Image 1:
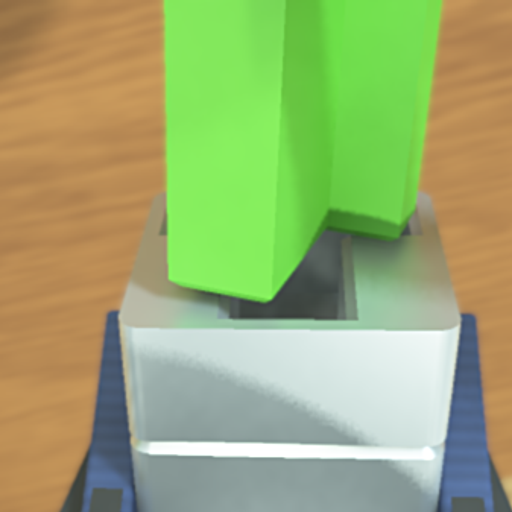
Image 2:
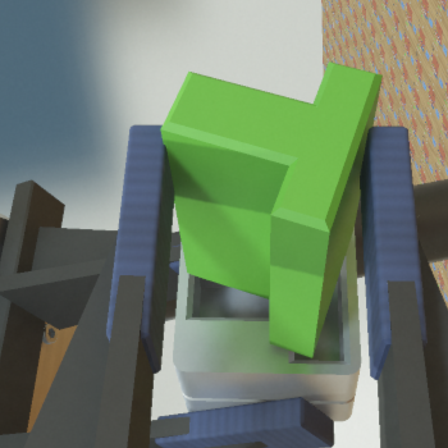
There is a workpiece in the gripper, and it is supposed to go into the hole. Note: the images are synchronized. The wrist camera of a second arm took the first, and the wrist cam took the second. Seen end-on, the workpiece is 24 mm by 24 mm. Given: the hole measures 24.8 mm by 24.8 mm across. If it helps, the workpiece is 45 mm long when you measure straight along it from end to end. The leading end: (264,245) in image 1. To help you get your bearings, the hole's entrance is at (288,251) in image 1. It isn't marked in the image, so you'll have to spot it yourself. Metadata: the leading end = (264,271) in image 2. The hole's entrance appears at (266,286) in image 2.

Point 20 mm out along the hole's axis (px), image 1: (291,42)
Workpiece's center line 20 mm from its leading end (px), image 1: (273,32)
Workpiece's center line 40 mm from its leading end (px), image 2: (263,140)
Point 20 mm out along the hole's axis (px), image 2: (263,227)
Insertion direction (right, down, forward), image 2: [0.08, 0.56, 0.82]
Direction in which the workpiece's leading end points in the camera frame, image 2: [0.06, 0.53, 0.85]
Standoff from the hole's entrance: 0.9 mm
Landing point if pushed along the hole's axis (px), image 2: (264,274)
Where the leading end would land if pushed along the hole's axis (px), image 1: (264,253)
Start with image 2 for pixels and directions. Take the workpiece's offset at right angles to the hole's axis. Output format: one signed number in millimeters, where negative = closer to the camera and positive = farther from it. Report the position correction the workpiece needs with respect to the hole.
-2.4
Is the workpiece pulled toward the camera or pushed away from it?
pushed
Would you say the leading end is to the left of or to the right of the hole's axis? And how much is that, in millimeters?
Left, 0.3 mm
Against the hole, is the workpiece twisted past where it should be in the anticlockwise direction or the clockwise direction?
clockwise
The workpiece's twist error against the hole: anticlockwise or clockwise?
The twist error is clockwise.
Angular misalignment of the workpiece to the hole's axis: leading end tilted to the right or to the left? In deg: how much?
Left, 1°
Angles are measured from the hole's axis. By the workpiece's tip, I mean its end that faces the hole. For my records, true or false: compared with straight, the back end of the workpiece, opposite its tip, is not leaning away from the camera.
True
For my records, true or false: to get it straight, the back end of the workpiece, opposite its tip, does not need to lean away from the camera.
False
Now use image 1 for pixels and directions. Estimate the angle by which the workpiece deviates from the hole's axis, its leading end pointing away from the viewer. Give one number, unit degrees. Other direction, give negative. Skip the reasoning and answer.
-1
